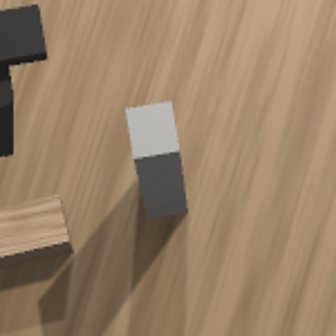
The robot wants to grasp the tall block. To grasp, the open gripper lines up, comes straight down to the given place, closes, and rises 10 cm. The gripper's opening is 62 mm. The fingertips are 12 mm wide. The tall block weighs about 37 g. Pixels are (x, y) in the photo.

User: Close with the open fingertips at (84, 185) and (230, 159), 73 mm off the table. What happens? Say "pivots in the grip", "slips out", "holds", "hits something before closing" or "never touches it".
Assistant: holds
